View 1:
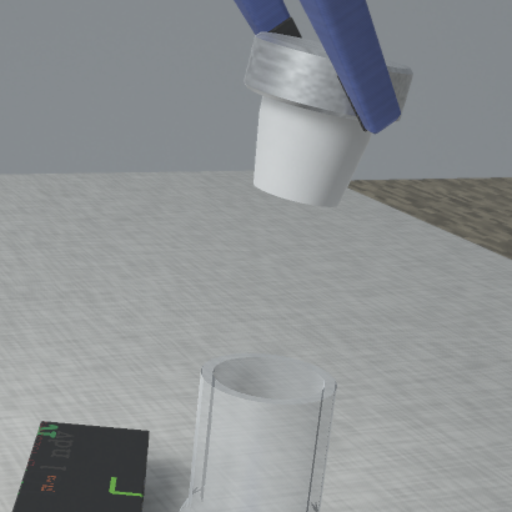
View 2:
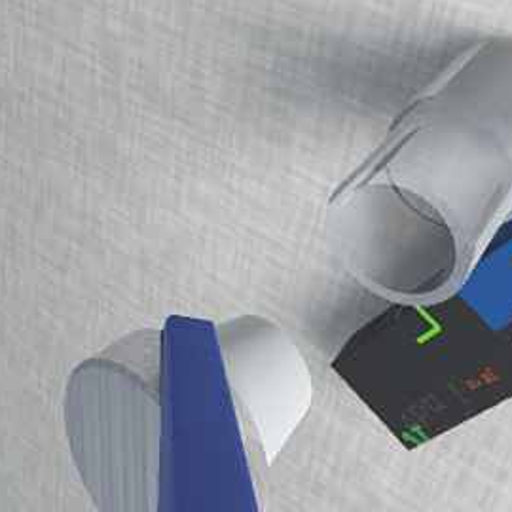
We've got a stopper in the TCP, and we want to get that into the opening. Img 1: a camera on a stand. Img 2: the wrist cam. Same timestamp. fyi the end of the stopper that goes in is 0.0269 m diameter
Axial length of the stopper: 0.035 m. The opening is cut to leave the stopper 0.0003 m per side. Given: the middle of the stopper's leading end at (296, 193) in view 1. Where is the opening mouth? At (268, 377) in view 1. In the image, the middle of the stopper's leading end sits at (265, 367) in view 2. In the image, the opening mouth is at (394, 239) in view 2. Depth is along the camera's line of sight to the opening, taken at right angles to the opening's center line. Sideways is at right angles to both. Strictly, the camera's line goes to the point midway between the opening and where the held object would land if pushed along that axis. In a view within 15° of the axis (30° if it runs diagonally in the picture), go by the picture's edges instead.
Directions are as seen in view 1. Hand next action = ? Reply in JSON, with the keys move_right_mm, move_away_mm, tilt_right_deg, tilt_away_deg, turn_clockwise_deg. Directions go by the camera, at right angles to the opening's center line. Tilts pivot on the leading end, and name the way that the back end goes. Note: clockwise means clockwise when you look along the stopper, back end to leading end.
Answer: {"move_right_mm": -1.4, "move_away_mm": -9.3, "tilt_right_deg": -8, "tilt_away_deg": -2, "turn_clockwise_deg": 0}
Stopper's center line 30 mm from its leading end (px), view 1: (329, 70)
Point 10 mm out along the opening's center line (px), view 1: (273, 339)
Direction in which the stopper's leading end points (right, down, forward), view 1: [-0.22, 0.93, 0.30]
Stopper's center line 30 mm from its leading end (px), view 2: (154, 455)
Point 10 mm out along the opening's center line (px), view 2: (375, 262)
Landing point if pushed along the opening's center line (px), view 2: (362, 251)
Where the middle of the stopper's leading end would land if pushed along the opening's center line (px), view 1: (275, 365)
